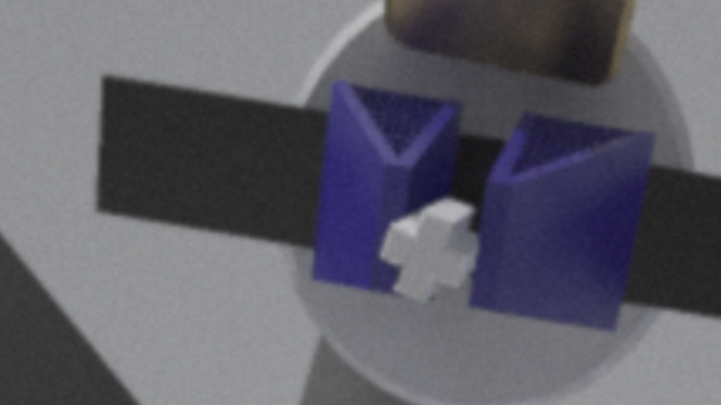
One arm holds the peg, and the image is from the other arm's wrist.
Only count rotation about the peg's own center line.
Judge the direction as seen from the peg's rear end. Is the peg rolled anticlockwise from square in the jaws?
Yes
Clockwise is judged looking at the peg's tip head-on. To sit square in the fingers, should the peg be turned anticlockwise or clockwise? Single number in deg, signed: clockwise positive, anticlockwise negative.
-12
